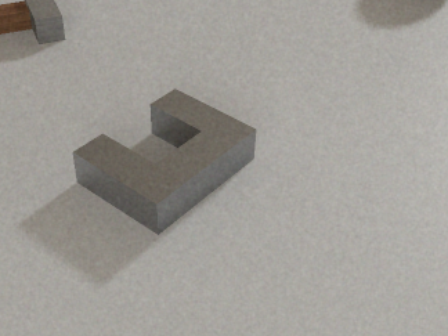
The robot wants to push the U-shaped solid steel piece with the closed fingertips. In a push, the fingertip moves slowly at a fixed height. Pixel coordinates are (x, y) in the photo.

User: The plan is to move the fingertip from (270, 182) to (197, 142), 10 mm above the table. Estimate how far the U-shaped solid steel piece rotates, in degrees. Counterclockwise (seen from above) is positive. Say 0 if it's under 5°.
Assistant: 25
